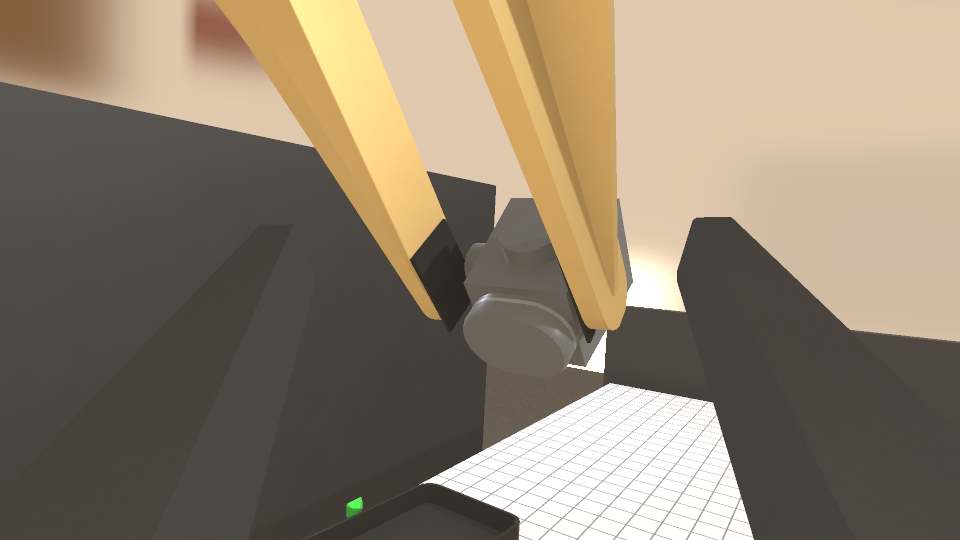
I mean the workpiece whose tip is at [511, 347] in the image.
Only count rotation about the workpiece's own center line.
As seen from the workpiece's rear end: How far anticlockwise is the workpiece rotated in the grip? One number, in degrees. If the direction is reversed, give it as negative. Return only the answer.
4.5
